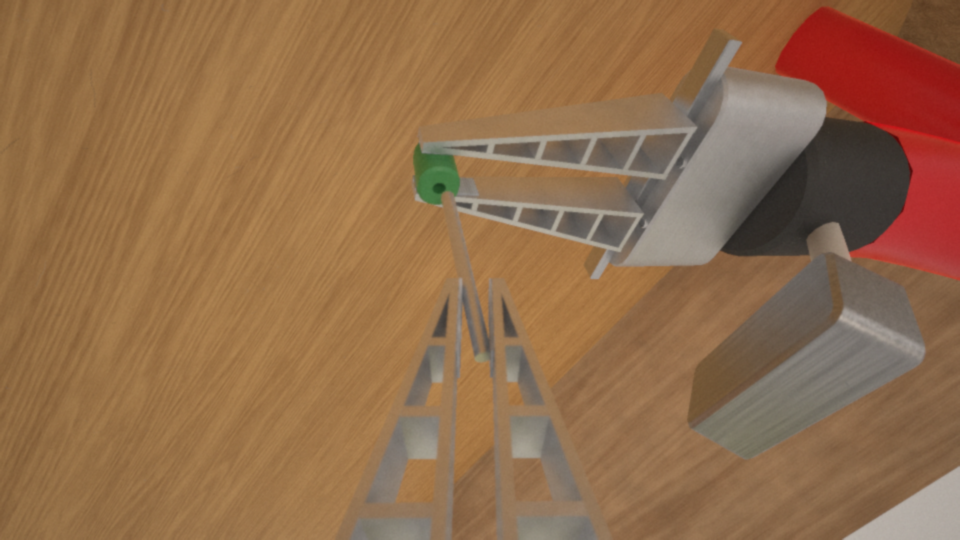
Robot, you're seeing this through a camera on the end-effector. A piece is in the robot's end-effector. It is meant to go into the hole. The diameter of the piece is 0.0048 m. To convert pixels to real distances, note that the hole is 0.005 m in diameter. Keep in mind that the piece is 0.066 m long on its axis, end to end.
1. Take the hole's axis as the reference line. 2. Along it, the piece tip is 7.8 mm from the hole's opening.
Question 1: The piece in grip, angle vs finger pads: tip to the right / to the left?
left
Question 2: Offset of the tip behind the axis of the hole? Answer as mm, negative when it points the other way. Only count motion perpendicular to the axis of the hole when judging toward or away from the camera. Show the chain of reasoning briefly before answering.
Tip at (447, 196), hole at (439, 188)
Gap along the axis ≈ 7.8 mm
Pushed straight in, it lands at (444, 183)
Its miss has a component of 3.7 px toward the viewer
Scale that way ≈ 2.21 px/mm
Offset = 3.7 / 2.21 = 1.7 mm
Answer: -1.7
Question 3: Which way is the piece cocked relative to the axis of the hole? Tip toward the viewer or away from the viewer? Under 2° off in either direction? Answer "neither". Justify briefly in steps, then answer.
If it were straight, the piece would be seen about 39° from end-on
It's seen about 39° from end-on
Its rear end leans 39 - 39 = 0°
Answer: neither
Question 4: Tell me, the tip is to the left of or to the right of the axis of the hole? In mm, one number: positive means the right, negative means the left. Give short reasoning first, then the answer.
Tip at (447, 196), hole at (439, 188)
Gap along the axis ≈ 7.8 mm
Pushed straight in, it lands at (444, 183)
Its miss has a component of 6.2 px to the right
Scale that way ≈ 2.72 px/mm
Offset = 6.2 / 2.72 = 2.3 mm
Answer: 2.3
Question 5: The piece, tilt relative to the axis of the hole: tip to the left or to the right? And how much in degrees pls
0°
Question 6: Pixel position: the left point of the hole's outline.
(432, 189)
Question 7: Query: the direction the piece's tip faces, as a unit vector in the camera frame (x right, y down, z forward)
[-0.20, -0.73, 0.65]
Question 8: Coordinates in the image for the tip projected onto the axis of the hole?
(442, 201)
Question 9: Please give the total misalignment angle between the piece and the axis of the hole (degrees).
0°
